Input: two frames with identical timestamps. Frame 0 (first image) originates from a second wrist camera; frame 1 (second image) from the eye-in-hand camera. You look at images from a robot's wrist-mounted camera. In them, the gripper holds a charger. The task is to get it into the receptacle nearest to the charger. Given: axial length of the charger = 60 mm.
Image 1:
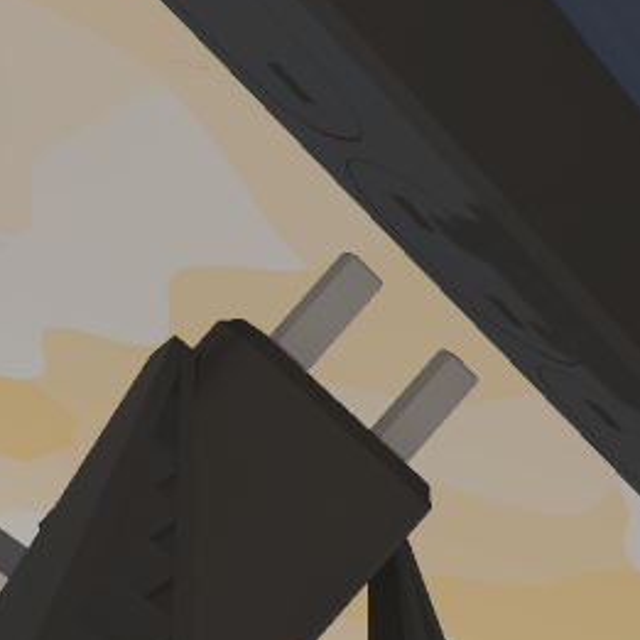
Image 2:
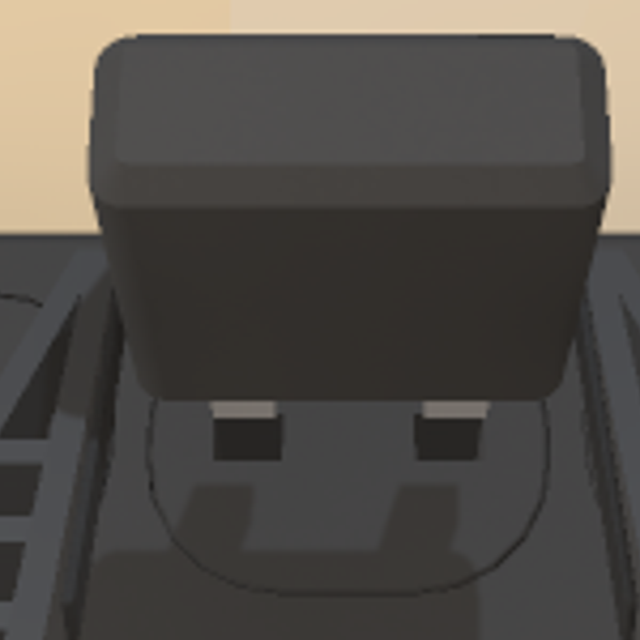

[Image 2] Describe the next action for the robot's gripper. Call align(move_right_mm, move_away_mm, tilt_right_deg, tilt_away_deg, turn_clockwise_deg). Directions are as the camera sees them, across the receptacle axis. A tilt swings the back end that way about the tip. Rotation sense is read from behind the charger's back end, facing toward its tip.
align(-0.1, 0.0, 0, 0, 0)
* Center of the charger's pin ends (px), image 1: (414, 316)
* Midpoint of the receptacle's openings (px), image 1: (461, 264)
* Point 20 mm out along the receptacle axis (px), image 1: (370, 367)
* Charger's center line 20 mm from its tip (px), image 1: (323, 420)
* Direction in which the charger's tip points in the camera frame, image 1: [0.66, -0.75, 0.02]
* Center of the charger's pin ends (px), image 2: (349, 401)
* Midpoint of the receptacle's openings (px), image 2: (348, 437)
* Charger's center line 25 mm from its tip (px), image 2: (349, 298)
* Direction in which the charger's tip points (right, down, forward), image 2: [0.00, 0.48, 0.88]
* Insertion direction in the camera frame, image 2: [0.00, 0.48, 0.88]
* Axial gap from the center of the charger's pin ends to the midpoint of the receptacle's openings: 10.1 mm
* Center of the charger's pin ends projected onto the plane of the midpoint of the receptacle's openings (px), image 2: (349, 437)
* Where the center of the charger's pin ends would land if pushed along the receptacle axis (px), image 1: (460, 263)
